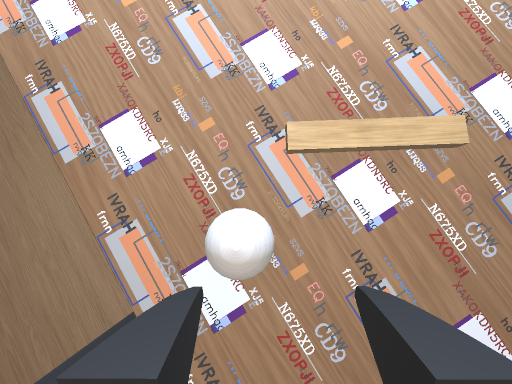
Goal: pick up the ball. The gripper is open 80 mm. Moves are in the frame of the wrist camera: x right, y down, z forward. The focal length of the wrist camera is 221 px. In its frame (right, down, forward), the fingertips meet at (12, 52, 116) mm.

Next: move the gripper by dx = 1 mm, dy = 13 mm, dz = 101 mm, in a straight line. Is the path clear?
No.

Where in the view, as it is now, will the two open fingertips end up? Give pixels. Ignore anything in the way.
(229, 258) and (310, 257)
